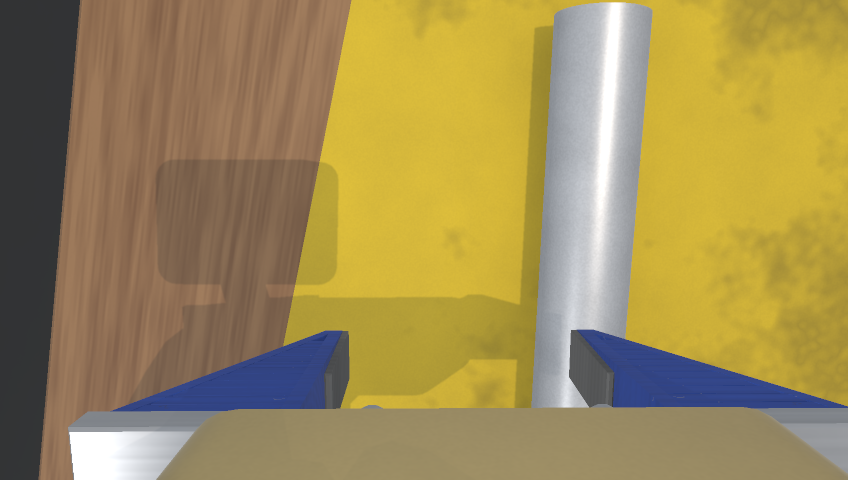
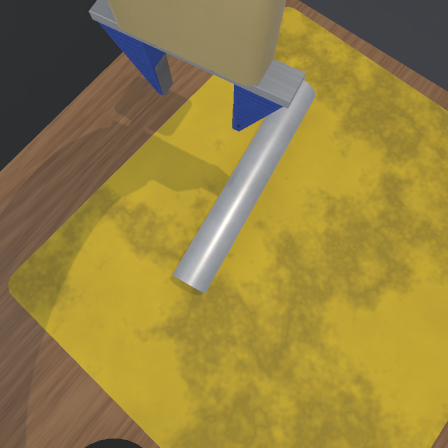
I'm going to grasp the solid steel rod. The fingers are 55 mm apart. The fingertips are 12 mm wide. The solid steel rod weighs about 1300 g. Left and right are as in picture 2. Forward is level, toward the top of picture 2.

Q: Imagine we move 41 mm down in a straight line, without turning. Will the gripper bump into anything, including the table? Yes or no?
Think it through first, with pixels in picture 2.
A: Path of the gripper's tip: [201, 105] to [205, 134]
Height above the table: 81 mm to 39 mm
Nothing is in the way.
Answer: No
